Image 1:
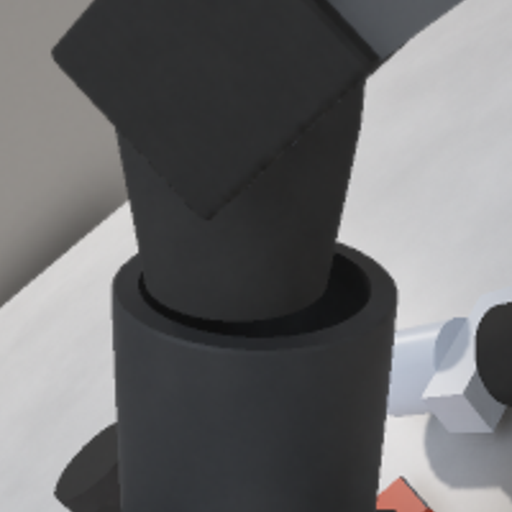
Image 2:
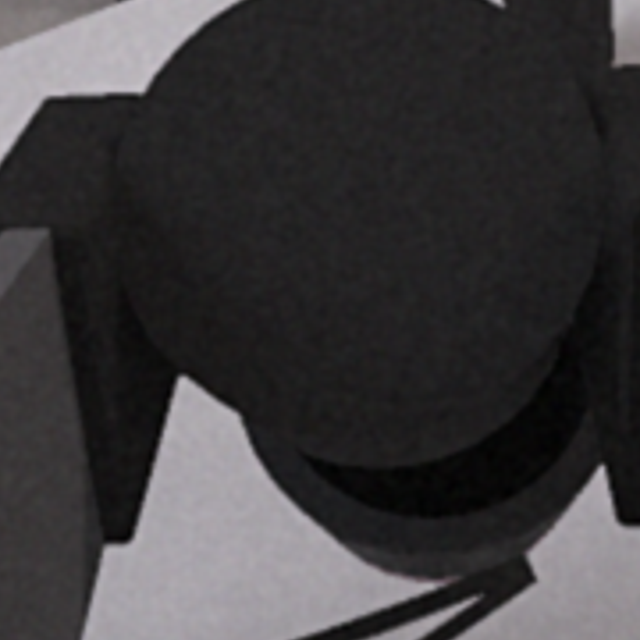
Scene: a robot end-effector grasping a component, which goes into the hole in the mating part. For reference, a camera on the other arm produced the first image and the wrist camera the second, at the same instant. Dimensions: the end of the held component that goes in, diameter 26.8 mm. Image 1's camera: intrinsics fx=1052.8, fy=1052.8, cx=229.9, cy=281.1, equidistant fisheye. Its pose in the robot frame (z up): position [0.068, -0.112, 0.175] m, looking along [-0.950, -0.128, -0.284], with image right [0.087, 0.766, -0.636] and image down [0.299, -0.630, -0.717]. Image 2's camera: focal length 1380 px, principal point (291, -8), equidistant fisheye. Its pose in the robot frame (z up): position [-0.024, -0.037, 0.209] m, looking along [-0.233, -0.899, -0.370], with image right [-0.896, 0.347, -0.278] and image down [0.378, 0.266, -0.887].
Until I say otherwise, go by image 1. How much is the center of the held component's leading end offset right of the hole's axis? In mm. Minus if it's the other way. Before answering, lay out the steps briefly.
Leading end at (236, 276), hole at (254, 281)
Gap along the axis ≈ 1.5 mm
Pushed straight in, it lands at (235, 288)
Its miss has a component of 19.0 px left
Scale that way ≈ 8.57 px/mm
Offset = 19.0 / 8.57 = 2.2 mm
Answer: -2.2

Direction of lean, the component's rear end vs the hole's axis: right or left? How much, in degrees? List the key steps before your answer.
Leading end at (236, 276)
10 mm back along its center line: (236, 196)
If it were straight, that would be at (237, 195)
The difference has a component of 0.6 px left
At about 8.99 px/mm, that's 0.6 / 8.99 = 0.1 mm
Its rear end leans asin(0.1 / 10) = 1° that way, so its leading end points right
Answer: Left, 1°

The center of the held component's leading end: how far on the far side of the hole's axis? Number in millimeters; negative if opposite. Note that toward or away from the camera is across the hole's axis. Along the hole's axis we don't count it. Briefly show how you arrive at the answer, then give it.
Leading end at (236, 276), hole at (254, 281)
Gap along the axis ≈ 1.5 mm
Pushed straight in, it lands at (235, 288)
Its miss has a component of 7.1 px towards the camera
Scale that way ≈ 3.71 px/mm
Offset = 7.1 / 3.71 = 1.9 mm
Answer: -1.9
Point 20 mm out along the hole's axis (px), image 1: (259, 117)
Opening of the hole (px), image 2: (432, 356)
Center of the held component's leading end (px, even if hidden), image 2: (400, 337)
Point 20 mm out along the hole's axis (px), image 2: (426, 297)
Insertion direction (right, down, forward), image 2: [0.12, 0.45, 0.88]
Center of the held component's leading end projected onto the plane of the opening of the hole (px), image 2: (401, 340)

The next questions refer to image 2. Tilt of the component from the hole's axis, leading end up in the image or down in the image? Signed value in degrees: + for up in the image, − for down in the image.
0
